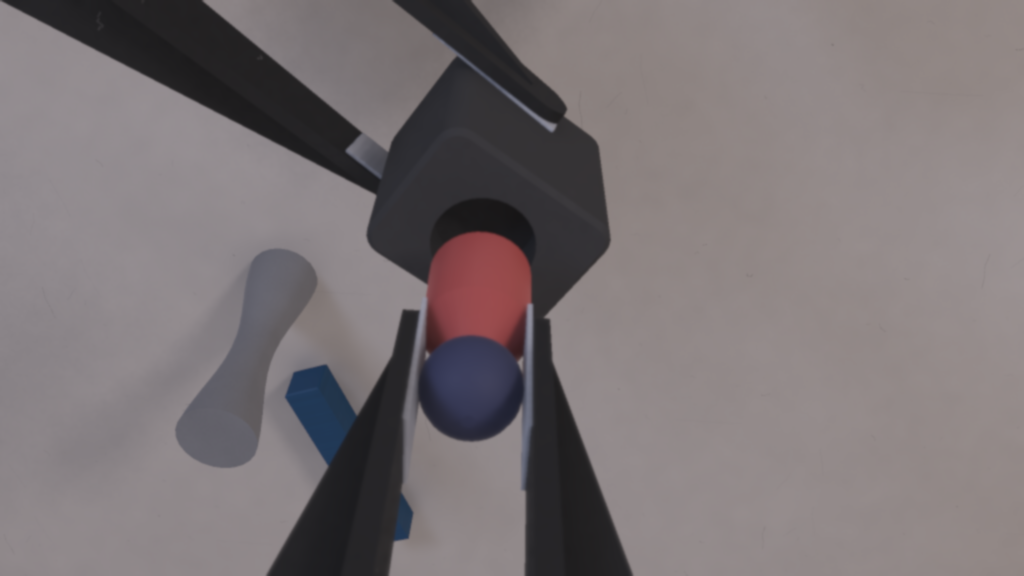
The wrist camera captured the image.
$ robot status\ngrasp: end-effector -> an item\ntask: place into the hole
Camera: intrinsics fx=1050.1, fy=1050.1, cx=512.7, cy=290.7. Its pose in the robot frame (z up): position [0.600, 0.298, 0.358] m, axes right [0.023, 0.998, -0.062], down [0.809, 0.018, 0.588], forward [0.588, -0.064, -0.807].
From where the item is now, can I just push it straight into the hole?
Yes. It's lined up and straight, so guide it straight in.
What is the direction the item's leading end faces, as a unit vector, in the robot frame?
[0.07, -0.05, -1.00]
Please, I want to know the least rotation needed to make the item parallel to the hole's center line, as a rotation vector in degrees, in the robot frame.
[0, 0, 0]
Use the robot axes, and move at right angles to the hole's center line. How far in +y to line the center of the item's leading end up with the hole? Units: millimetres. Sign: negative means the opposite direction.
0.0
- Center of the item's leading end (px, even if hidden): x=480, y=274
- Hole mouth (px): x=483, y=245
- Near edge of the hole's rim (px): x=486, y=198
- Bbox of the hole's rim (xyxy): [430, 197, 536, 290]
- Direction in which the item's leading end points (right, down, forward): [0.02, -0.53, 0.85]
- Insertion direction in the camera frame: [0.02, -0.53, 0.85]
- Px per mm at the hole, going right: 6.1
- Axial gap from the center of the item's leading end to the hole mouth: 10.2 mm
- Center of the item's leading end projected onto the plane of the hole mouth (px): x=483, y=242
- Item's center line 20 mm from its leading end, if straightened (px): x=474, y=348
